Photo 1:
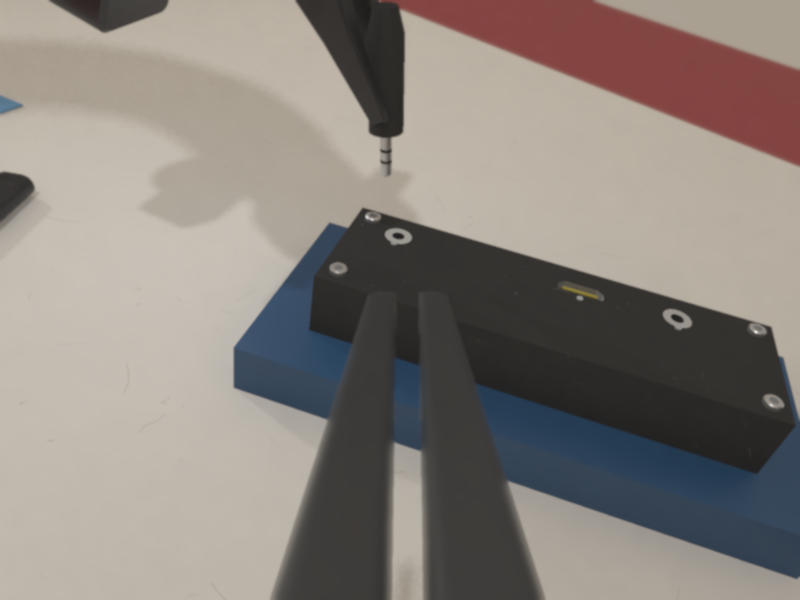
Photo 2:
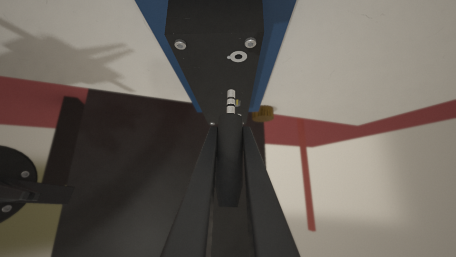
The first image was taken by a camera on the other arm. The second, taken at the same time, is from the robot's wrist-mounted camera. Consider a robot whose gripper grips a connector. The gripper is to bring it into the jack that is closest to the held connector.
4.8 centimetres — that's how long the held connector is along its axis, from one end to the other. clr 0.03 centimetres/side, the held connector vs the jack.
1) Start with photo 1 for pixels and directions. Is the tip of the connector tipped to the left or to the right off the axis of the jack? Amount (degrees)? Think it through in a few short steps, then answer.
Tip at (386, 174)
30 mm back along its center line: (386, 75)
If it were straight, that would be at (401, 77)
The difference has a component of 15.4 px to the left
At about 3.67 px/mm, that's 15.4 / 3.67 = 4.2 mm
Its rear end leans asin(4.2 / 30) = 8° that way, so its tip points to the right
Answer: 8 degrees right

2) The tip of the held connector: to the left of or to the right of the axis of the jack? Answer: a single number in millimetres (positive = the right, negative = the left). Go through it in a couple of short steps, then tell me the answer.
Tip at (386, 174), jack at (398, 236)
Gap along the axis ≈ 22.4 mm
Pushed straight in, it lands at (376, 236)
Its miss has a component of 21.5 px to the left
Scale that way ≈ 3.1 px/mm
Offset = 21.5 / 3.1 = 6.9 mm
Answer: -6.9

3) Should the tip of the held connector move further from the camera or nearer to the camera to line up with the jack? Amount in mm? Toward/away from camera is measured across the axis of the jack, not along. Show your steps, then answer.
Photo 1: tip at (386, 174), jack at (398, 236)
Photo 2: tip at (231, 90), jack at (238, 56)
Let g be the gap along the axis, d the offset away from photo 1's camera, and s the offset to the right in photo 1
s ≈ -6.9 mm
In photo 1 it looks 17.5 mm out along the axis: 0.84 g + 0.55 d + 0.01 s = 17.5
In photo 2 it looks -3.5 mm across the axis (right is positive): 0.98 d + 0.19 s = -3.5
Solving: g = 22.4 mm, d = -2.2 mm
Answer: 2.2 mm further

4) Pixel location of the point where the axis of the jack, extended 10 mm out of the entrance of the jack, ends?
(403, 209)

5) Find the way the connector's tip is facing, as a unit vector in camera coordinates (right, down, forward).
[-0.01, 0.79, 0.61]

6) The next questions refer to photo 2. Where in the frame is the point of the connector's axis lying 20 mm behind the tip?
(230, 132)

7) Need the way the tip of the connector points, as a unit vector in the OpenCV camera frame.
[0.03, -0.92, 0.40]

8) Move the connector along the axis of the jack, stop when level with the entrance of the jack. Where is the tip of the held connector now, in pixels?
(231, 48)

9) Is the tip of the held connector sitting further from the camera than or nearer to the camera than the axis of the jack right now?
nearer

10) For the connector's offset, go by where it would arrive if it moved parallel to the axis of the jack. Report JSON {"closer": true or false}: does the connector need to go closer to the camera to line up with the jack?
{"closer": false}
